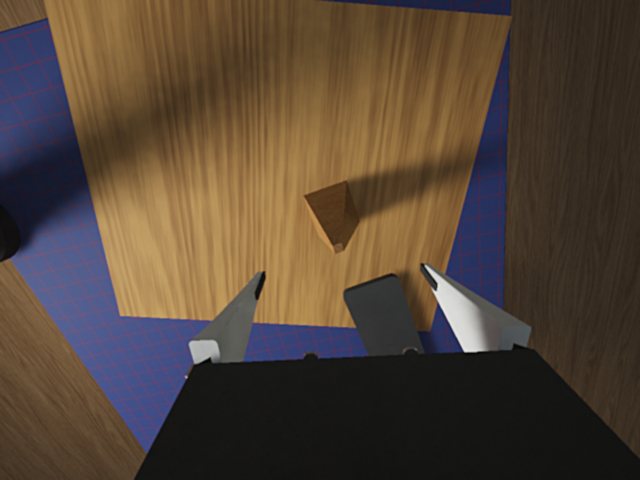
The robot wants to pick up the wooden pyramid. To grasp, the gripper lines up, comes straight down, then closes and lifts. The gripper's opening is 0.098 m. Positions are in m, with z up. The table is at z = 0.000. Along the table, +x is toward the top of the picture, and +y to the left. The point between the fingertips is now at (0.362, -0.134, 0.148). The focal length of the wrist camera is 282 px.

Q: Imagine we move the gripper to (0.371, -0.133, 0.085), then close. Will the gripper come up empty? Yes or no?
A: Yes

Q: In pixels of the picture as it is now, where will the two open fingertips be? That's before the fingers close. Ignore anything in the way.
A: (277, 227) and (395, 221)

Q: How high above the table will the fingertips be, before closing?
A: 0.085 m
